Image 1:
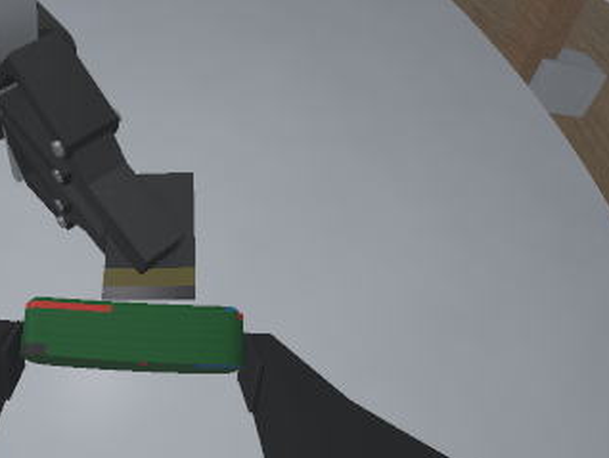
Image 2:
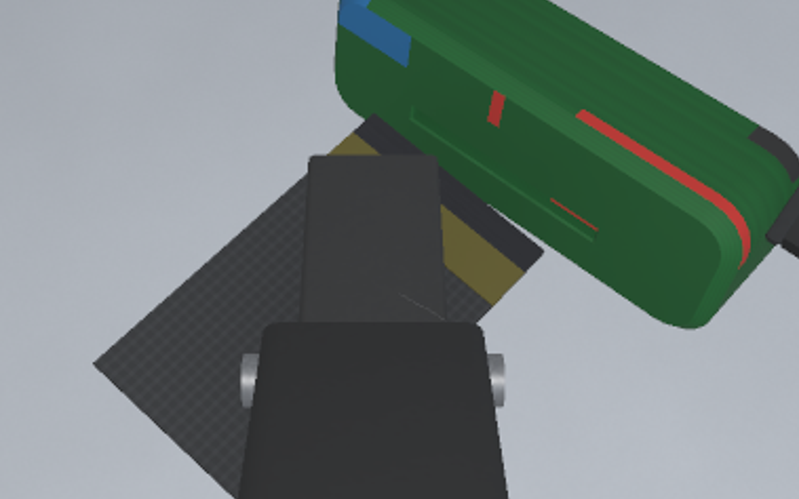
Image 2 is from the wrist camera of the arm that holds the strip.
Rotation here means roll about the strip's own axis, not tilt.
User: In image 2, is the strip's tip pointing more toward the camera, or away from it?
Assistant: Away
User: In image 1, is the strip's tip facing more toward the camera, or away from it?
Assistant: Toward
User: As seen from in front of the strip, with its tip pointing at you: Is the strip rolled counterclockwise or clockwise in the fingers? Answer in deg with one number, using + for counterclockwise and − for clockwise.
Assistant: +14
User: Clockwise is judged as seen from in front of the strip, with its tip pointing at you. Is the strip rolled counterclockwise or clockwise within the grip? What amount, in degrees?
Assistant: Counterclockwise, 14°
